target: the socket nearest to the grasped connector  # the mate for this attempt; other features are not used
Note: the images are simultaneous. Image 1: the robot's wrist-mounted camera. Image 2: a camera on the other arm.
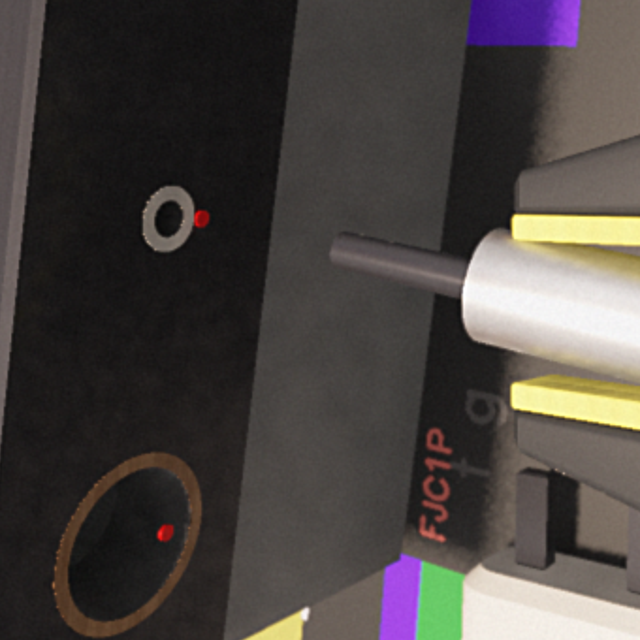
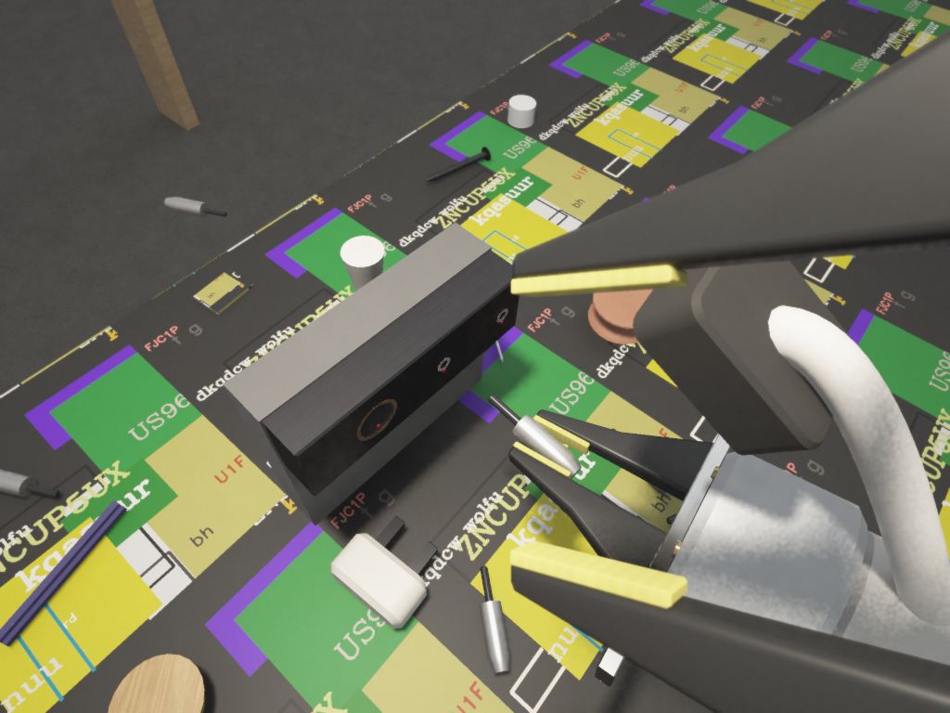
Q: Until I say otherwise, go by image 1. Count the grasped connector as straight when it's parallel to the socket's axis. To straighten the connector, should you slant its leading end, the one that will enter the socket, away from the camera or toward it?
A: away

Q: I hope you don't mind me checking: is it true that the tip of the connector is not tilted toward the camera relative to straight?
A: No

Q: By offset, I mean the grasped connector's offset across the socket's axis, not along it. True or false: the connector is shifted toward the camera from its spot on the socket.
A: True

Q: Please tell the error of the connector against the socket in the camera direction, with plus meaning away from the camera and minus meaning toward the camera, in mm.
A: -2.0 mm

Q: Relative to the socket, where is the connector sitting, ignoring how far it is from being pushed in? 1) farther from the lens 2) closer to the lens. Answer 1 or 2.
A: 2

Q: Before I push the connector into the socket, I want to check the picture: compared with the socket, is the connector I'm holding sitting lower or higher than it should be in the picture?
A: higher

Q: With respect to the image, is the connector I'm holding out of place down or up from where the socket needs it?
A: up
